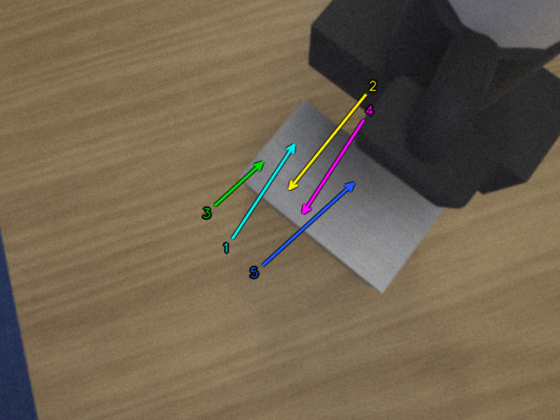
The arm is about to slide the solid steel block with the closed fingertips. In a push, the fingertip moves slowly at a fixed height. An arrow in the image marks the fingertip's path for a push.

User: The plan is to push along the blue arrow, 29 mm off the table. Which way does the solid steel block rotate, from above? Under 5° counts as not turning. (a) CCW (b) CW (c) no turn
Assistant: c
